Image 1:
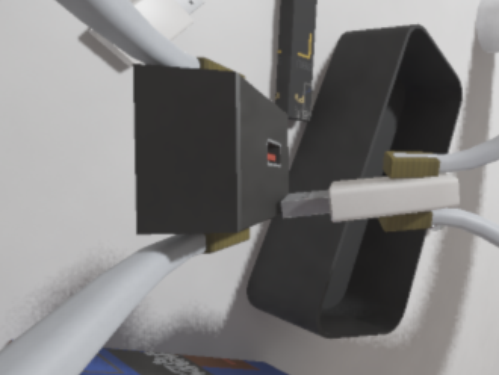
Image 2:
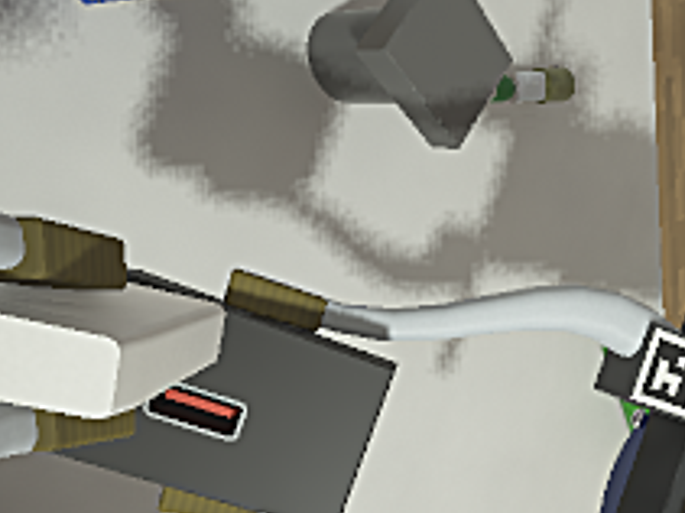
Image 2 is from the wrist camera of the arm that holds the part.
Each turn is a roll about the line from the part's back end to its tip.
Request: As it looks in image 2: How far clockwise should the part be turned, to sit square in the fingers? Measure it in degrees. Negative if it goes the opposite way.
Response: -14
